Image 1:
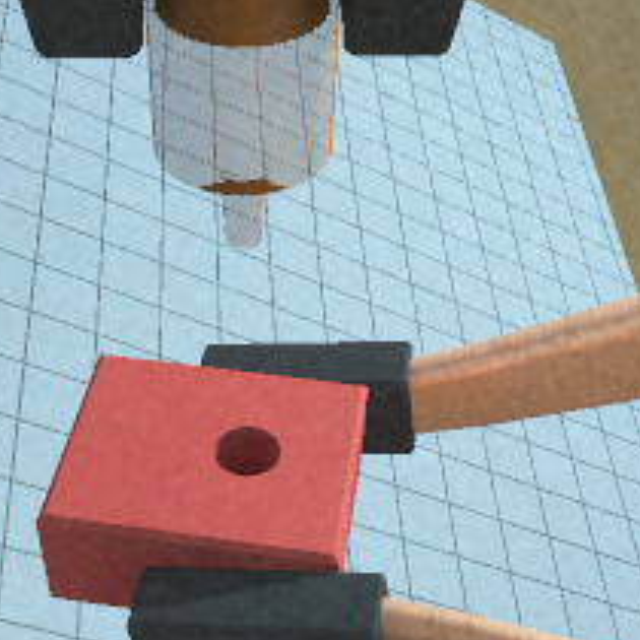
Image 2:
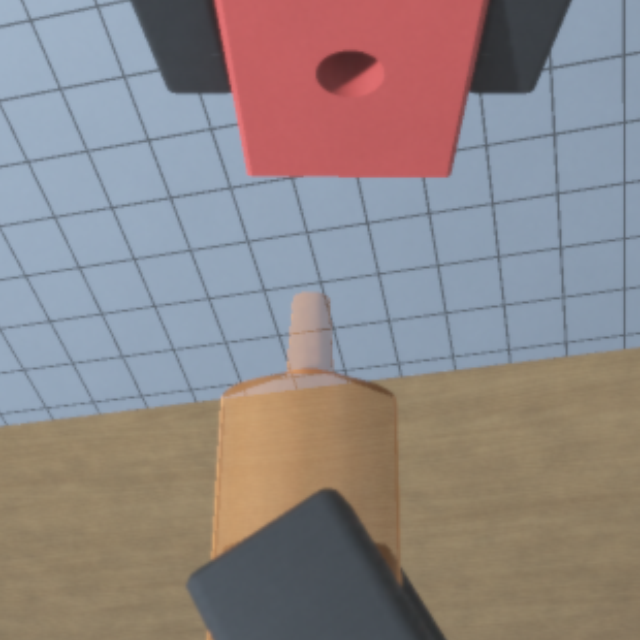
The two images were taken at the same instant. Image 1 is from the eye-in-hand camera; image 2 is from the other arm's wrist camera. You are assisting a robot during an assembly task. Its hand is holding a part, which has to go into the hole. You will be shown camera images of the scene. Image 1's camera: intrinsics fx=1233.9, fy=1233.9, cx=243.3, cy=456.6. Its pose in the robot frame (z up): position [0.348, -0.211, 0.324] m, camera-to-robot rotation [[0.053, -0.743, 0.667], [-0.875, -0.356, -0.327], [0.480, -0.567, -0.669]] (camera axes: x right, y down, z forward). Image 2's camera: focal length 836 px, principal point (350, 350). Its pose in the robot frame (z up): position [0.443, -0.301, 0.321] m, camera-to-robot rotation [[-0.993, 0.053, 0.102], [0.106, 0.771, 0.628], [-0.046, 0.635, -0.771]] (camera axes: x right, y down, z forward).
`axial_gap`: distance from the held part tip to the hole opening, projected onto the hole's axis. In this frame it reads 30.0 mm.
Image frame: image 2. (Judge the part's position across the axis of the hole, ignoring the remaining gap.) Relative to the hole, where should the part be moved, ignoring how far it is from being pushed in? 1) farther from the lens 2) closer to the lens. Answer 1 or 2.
2
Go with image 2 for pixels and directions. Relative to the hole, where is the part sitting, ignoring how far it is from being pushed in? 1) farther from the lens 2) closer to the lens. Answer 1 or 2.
1
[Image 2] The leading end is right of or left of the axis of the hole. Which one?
Left
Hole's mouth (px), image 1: (247, 451)
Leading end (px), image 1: (243, 237)
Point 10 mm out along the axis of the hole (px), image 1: (247, 394)
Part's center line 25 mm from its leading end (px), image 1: (242, 26)
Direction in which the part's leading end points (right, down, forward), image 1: [0.00, 0.68, 0.74]
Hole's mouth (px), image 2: (350, 74)
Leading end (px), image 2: (311, 299)
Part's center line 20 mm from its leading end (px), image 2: (308, 477)
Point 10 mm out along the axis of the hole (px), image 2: (350, 142)
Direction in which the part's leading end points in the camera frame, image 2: [0.00, -0.93, 0.37]
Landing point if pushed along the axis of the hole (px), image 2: (315, 80)
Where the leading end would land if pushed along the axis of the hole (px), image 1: (244, 425)
